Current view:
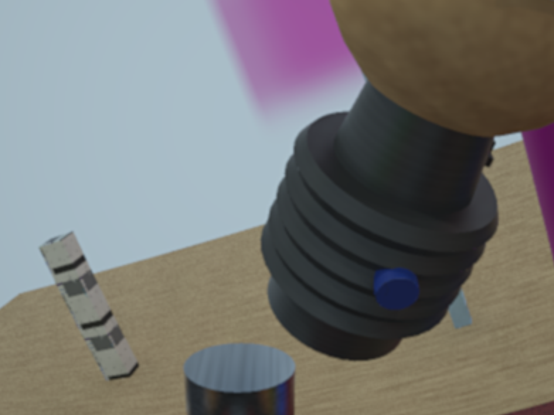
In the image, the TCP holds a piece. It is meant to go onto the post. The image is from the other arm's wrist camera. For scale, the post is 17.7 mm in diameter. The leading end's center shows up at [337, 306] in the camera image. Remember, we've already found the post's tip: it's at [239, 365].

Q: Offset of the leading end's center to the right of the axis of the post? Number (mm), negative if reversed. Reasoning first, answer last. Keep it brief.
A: Leading end at [337, 306], post at [239, 365]
Gap along the axis ≈ 7.5 mm
Pushed straight on, it lands at [336, 346]
Its miss has a component of 97.0 px right
Scale that way ≈ 6.13 px/mm
Offset = 97.0 / 6.13 = 15.8 mm
Answer: 15.8
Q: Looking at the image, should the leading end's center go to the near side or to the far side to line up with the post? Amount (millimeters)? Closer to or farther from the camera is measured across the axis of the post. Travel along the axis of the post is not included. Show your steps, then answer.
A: Leading end at [337, 306], post at [239, 365]
Gap along the axis ≈ 7.5 mm
Pushed straight on, it lands at [336, 346]
Its miss has a component of 19.1 px to the far side
Scale that way ≈ 2.6 px/mm
Offset = 19.1 / 2.6 = 7.3 mm
Answer: Near side, 7.3 mm
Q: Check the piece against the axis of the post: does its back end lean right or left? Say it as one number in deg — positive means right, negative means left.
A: 17
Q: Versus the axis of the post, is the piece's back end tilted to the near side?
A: Yes
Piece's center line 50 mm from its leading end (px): [463, 32]
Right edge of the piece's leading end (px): [403, 319]
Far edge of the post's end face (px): [243, 343]
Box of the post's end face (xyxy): [183, 343, 294, 391]
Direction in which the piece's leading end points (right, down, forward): [-0.29, 0.84, 0.45]
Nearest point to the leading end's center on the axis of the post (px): [238, 323]
